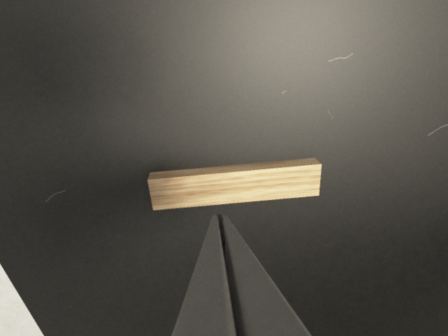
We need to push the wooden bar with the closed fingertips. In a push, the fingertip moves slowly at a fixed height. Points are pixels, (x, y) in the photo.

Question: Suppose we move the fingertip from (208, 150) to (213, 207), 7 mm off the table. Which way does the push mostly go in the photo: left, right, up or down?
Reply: down

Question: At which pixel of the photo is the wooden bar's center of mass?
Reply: (234, 183)

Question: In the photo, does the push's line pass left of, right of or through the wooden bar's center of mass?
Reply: Left of it

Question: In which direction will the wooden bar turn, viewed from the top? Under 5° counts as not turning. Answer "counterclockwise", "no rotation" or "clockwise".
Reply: counterclockwise
